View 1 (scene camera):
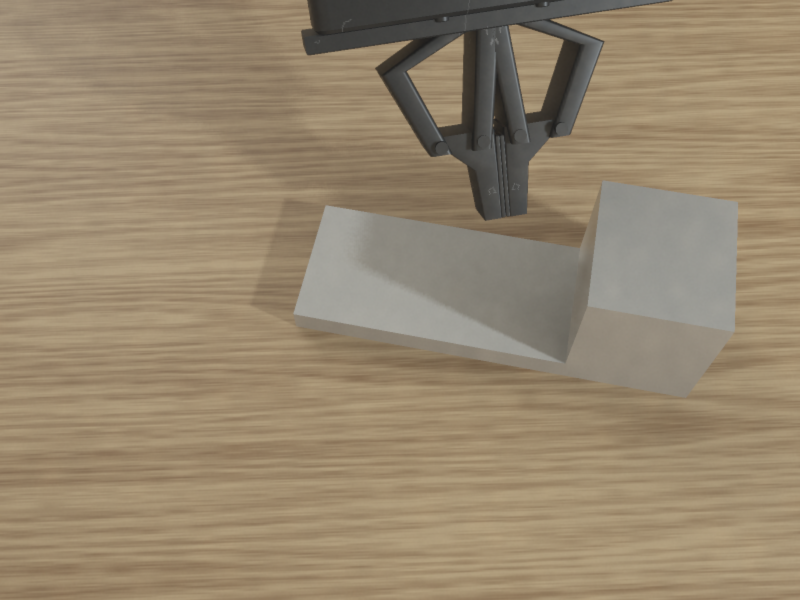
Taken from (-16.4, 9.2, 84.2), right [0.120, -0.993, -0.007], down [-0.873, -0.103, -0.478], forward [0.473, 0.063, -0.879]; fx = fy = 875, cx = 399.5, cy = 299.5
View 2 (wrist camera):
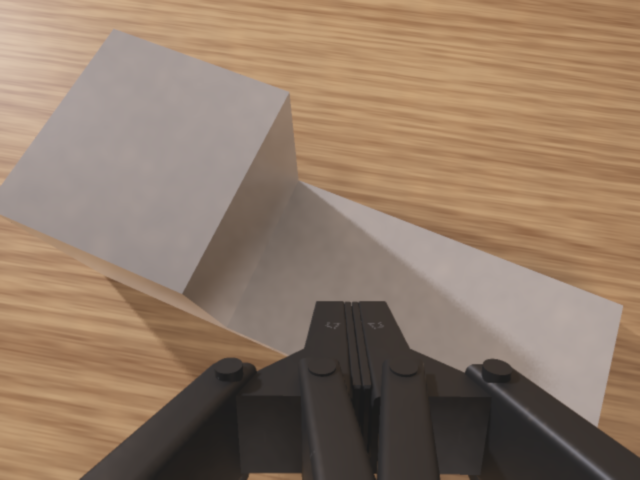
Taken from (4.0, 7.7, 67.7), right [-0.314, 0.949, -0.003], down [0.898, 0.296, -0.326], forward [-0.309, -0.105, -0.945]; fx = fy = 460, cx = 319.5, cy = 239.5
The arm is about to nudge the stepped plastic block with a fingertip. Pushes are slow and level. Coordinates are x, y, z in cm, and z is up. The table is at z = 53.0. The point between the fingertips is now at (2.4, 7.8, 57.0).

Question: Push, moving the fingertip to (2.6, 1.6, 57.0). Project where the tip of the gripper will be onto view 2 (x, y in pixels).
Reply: (102, 254)

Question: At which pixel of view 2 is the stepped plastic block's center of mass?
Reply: (256, 236)

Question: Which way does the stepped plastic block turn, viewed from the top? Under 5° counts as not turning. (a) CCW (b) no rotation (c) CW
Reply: c
